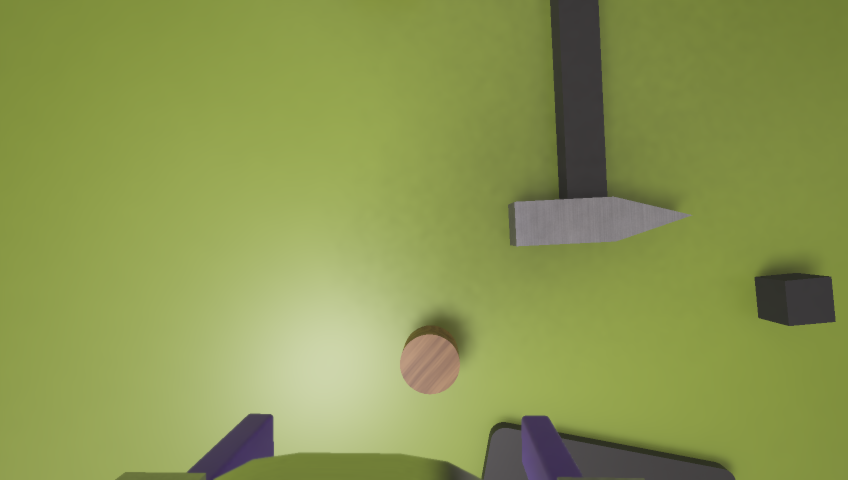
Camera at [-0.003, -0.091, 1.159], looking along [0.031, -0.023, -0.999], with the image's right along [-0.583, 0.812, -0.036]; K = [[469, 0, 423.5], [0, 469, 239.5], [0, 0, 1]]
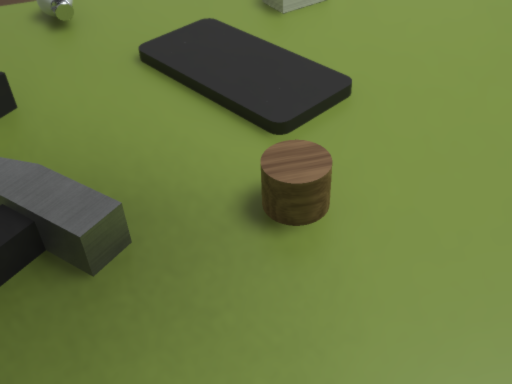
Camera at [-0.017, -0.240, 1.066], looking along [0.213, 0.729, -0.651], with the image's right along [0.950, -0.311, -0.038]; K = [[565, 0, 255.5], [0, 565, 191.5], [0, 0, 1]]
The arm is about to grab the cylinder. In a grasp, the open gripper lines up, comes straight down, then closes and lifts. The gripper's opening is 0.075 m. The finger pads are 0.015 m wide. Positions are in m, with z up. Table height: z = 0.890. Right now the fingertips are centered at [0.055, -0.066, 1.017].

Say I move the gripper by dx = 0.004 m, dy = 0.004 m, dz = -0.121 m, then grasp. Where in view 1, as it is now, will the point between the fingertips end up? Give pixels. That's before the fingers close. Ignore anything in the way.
[419, 353]

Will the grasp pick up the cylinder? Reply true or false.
true

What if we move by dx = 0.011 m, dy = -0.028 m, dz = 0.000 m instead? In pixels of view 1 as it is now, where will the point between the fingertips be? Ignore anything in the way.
[301, 410]

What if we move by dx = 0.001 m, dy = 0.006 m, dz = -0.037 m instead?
[416, 405]

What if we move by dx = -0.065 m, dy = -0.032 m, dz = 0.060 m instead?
[430, 179]

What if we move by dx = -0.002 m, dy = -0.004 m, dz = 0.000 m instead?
[388, 424]

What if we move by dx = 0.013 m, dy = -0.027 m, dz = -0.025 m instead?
[322, 391]

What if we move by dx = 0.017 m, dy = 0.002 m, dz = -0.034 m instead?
[384, 435]
